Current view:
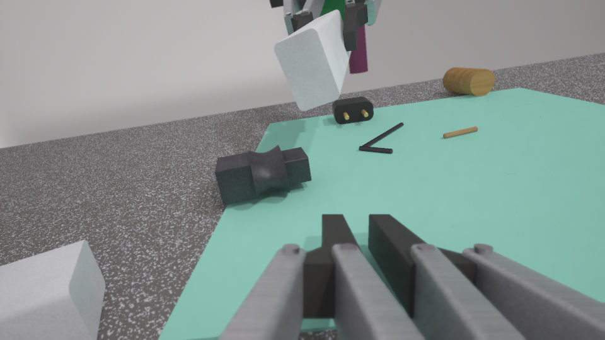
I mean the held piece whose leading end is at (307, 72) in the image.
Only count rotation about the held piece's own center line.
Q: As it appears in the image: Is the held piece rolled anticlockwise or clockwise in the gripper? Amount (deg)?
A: anticlockwise, 13°
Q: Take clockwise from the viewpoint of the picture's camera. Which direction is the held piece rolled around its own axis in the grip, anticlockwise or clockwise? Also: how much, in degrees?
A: anticlockwise, 13°
